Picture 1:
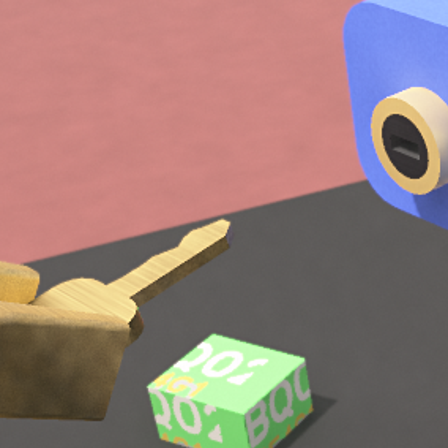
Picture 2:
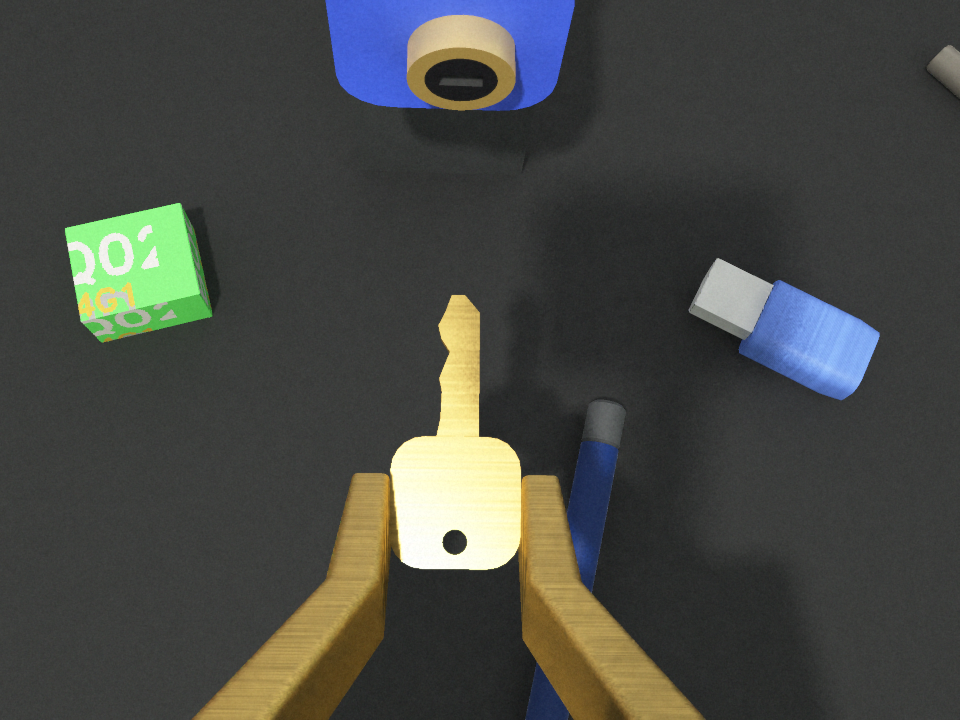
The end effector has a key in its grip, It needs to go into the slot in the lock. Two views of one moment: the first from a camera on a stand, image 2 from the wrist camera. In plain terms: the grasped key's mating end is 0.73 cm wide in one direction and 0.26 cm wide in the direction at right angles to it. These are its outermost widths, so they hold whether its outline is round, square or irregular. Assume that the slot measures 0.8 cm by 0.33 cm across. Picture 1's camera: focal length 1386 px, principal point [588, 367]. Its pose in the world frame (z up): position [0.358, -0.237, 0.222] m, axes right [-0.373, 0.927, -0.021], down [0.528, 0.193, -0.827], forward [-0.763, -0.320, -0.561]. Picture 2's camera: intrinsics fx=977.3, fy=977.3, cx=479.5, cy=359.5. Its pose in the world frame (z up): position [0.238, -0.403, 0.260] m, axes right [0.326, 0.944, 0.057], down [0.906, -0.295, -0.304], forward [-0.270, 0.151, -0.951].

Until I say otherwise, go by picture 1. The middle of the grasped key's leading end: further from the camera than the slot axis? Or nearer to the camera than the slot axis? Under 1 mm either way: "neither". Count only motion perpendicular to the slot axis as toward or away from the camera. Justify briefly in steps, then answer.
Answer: Picture 1: leading end at [228, 227], slot at [405, 146]
Picture 2: leading end at [458, 296], slot at [461, 80]
Let g be the gap along the axis, d the offset away from picture 1's camera, and s the offset downward in picture 1
s ≈ 0.0 mm
In picture 1 it looks 34.0 mm out along the axis: 0.81 g + 0.58 d = 34.0
In picture 2 it looks 0.0 mm across the axis (right is positive): -0.87 d + 0.49 s = 0.0
Solving: g = 42.0 mm, d = 0.0 mm
Final answer: neither
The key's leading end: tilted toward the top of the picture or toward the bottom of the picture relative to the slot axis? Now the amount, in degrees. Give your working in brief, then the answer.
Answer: Leading end at [228, 227]
20 mm back along its center line: [135, 287]
If it were straight, that would be at [130, 272]
The difference has a component of 15.8 px toward the bottom of the picture
At about 6.12 px/mm, that's 15.8 / 6.12 = 2.6 mm
Its back end leans asin(2.6 / 20) = 7° that way, so its leading end points toward the top of the picture
Final answer: up, 7°
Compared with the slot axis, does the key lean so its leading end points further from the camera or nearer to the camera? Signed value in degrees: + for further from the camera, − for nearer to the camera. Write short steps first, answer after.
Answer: If it were straight, the key would be seen about 62° from end-on
It's seen about 67° from end-on
Its back end leans 67 - 62 = 5° further from the camera, so its leading end points nearer to the camera
Final answer: -5
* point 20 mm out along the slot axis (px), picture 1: [325, 183]
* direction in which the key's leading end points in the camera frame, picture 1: [0.65, -0.55, 0.52]
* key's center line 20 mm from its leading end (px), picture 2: [456, 415]
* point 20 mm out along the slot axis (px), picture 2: [459, 179]
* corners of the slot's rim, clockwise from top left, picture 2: [439, 74], [483, 76], [482, 86], [438, 85]
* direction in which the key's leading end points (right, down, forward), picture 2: [0.01, -0.99, 0.16]
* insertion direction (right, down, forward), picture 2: [0.00, -0.95, 0.30]
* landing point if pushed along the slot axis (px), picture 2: [461, 80]
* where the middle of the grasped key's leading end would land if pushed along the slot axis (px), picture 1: [405, 146]
